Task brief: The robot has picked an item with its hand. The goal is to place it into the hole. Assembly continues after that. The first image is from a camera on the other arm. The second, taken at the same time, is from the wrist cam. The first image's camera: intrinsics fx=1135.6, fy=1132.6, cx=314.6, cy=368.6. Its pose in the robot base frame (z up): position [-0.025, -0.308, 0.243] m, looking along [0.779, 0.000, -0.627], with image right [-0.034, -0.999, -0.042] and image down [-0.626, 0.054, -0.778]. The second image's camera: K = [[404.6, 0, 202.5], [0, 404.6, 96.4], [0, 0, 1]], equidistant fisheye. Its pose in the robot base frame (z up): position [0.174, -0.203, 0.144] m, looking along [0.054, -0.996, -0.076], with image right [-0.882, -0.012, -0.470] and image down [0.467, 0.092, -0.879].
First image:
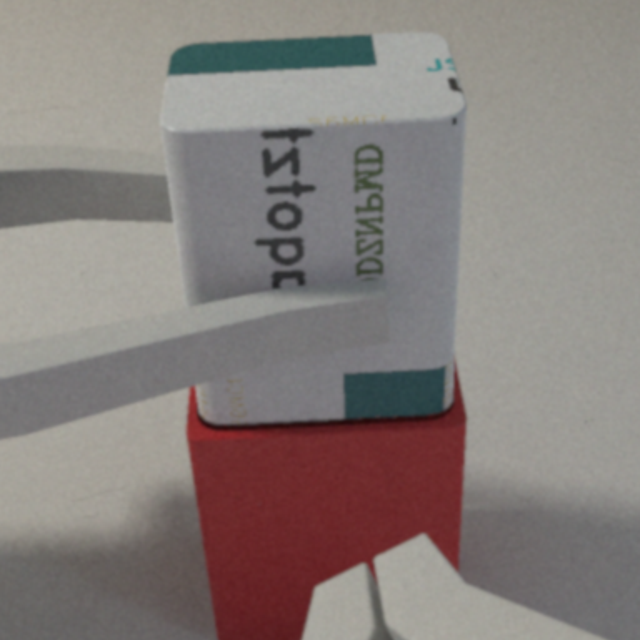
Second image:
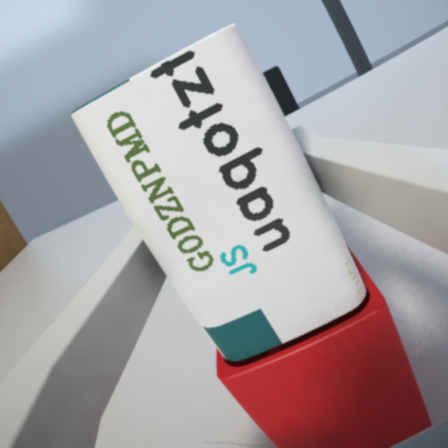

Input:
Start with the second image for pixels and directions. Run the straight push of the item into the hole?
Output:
Yes. It's lined up and straight, so guide it straight in.
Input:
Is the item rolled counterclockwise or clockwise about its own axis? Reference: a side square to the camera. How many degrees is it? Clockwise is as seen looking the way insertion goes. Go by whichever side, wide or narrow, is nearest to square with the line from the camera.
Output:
Clockwise, 6.3°
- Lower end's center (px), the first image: (323, 364)
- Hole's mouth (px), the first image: (323, 368)
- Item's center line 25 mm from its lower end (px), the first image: (319, 276)
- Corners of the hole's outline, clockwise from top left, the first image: (203, 322), (436, 310), (457, 419), (195, 433)
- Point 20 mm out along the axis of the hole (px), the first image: (319, 299)
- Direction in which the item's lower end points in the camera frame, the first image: [0.04, 0.78, 0.63]
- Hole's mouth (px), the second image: (282, 283)
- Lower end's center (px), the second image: (280, 280)
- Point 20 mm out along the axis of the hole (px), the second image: (254, 233)
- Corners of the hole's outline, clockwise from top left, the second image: (219, 266), (319, 216), (377, 303), (223, 373)
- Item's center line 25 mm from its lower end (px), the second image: (244, 215)
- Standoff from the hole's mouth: 1 mm
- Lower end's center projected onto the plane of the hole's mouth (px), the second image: (282, 282)
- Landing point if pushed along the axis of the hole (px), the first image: (323, 368)
